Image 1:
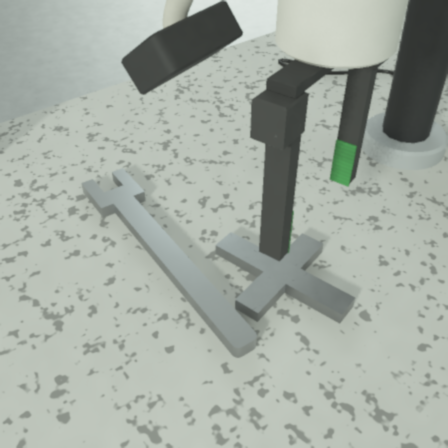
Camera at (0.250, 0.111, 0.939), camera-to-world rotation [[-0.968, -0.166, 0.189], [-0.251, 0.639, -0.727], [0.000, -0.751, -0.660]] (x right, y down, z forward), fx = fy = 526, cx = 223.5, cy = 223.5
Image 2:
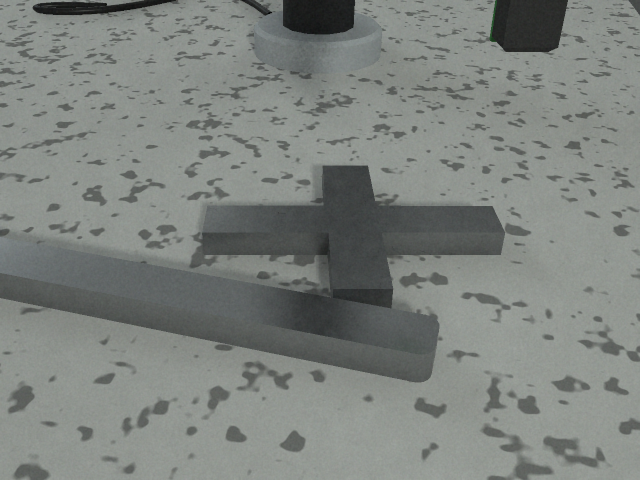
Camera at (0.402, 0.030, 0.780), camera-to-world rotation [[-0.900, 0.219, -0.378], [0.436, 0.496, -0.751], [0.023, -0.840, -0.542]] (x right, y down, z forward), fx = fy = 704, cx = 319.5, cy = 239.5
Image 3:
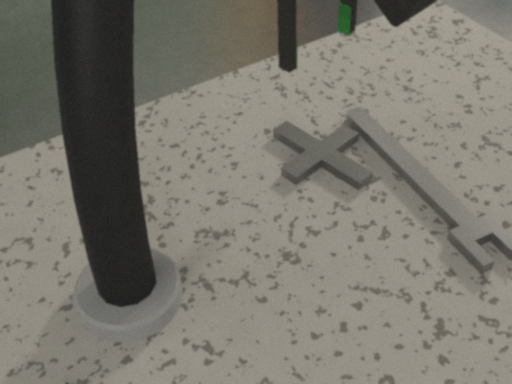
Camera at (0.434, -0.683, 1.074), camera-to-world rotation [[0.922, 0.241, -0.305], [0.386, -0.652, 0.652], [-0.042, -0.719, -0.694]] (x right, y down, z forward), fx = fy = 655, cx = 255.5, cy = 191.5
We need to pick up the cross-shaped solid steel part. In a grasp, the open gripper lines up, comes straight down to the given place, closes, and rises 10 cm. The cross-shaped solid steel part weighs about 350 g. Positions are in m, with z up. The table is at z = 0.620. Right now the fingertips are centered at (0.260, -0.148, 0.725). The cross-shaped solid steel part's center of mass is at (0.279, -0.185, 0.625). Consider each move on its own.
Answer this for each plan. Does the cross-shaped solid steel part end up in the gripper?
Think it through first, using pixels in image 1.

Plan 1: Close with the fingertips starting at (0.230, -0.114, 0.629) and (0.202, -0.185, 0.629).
Open fingertips: (332, 357) and (377, 289)
Their height above the table: 0.009 m
Way in: clear.
Between the pads: nothing. They close 0.003 m to the side of it.
Answer: No.

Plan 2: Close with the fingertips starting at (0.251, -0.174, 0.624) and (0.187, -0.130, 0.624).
Open fingertips: (313, 293) and (395, 355)
Their height above the table: 0.004 m
Way in: a finger hits the cross-shaped solid steel part at (307, 290).
Answer: No.
